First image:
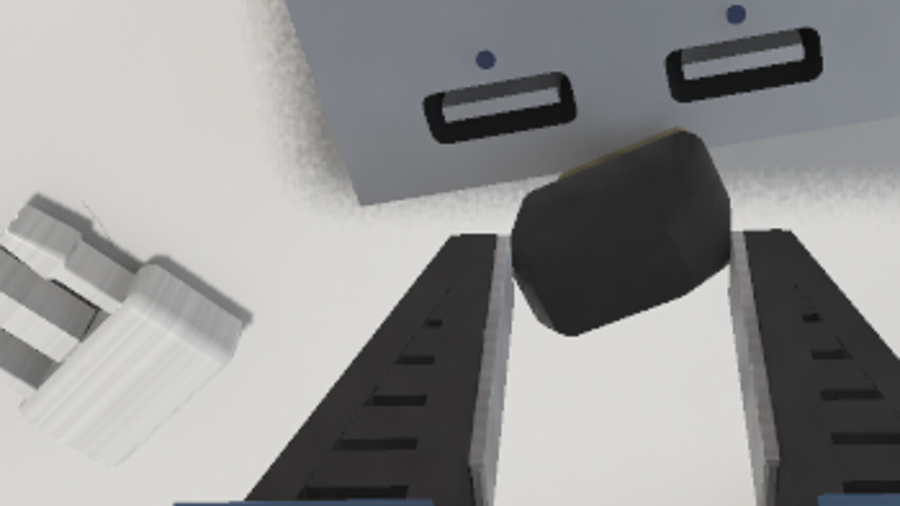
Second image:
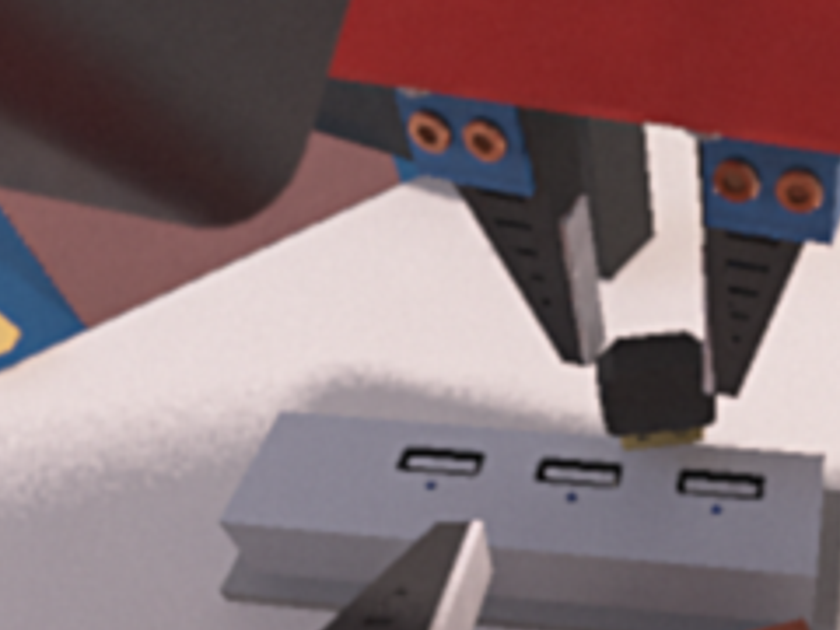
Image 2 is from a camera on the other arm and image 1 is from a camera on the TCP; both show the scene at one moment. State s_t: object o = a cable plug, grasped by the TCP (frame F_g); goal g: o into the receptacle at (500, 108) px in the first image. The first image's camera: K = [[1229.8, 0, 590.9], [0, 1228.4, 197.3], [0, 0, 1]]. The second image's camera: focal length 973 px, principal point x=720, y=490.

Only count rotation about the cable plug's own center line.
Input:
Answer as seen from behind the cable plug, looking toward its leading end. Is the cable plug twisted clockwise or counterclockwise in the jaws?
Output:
counterclockwise
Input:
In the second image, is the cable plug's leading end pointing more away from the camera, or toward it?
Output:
away
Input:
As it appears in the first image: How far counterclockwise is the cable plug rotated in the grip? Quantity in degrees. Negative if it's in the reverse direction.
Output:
24
